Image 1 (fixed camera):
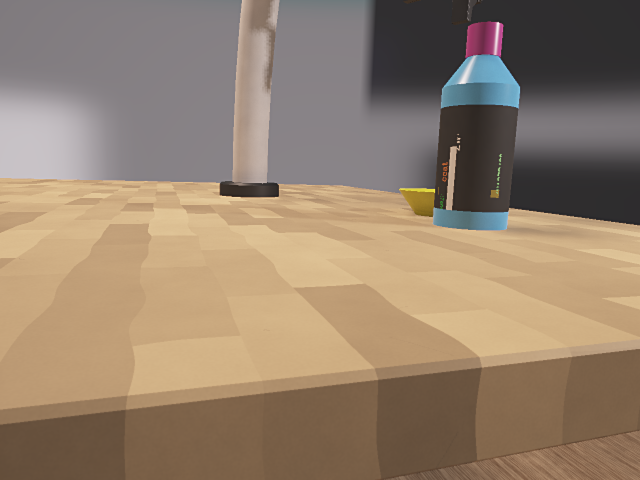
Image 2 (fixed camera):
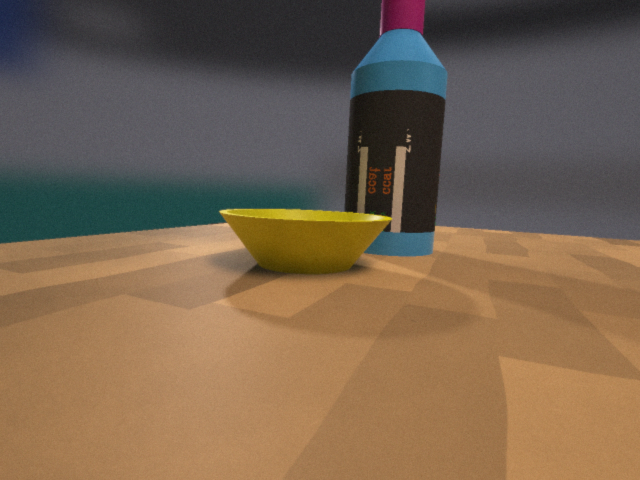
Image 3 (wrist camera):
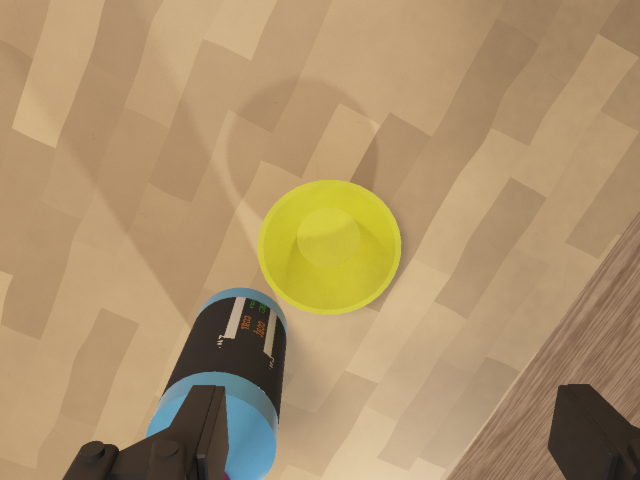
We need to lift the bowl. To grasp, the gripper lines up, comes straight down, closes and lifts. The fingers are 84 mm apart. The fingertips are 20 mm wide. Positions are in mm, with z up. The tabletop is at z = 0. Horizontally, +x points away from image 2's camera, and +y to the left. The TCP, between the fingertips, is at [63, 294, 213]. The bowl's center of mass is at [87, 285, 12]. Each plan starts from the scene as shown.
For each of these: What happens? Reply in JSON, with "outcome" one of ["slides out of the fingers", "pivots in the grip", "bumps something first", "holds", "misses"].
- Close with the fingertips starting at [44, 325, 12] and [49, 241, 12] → {"outcome": "slides out of the fingers"}
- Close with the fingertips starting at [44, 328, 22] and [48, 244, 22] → {"outcome": "slides out of the fingers"}
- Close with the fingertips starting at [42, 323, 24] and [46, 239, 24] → {"outcome": "slides out of the fingers"}
